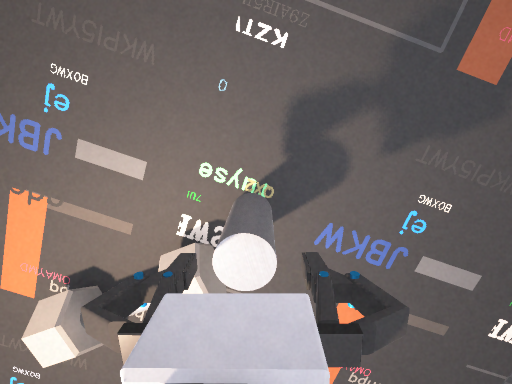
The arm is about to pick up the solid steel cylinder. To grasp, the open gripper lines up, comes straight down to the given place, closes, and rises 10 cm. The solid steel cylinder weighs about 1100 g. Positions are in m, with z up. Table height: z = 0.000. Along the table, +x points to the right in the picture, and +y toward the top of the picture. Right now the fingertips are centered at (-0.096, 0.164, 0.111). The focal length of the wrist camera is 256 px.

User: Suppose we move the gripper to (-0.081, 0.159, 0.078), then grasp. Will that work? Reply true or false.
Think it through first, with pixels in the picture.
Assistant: Open fingertips: (228, 244) and (315, 243)
Their height above the table: 0.078 m
Way in: a finger hits the solid steel cylinder at (222, 266).
Answer: false
